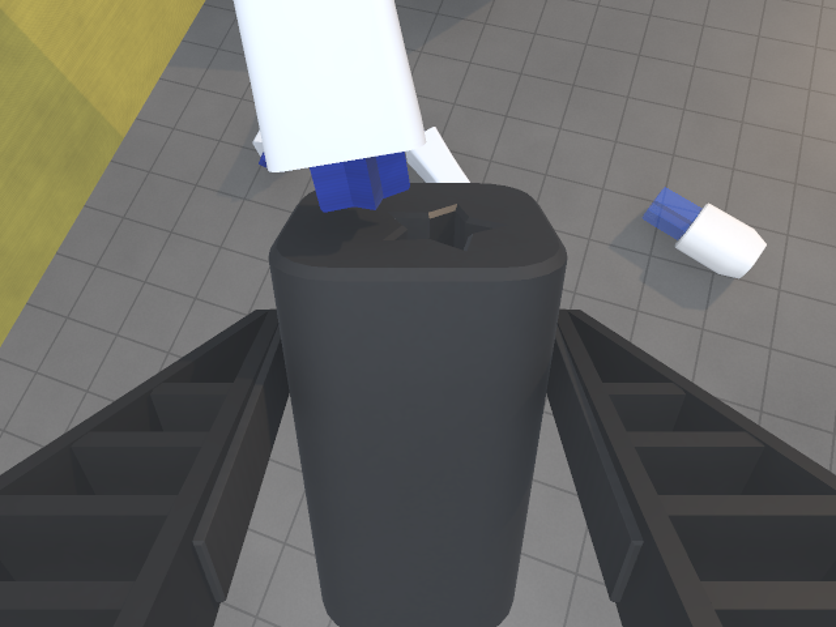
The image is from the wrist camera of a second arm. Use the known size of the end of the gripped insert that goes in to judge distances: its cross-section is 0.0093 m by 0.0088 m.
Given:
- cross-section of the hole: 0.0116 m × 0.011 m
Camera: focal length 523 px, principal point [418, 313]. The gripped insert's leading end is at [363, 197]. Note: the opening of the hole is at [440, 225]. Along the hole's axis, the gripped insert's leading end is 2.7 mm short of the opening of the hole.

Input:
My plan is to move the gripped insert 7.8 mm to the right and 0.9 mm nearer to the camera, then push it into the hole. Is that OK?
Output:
Not yet. Swing the gripped insert's rear end 9° to the right, pivoting on its tip. Then make that move, and push it straight in.
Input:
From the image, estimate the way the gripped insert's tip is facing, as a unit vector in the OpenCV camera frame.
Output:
[0.15, 0.84, 0.52]
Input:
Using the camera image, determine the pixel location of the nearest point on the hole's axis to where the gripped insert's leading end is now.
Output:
[441, 199]
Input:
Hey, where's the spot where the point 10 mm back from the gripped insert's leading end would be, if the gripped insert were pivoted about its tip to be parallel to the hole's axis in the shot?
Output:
[357, 90]
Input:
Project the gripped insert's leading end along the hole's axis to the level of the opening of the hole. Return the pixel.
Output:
[364, 222]
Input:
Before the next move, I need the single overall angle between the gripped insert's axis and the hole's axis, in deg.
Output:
9°
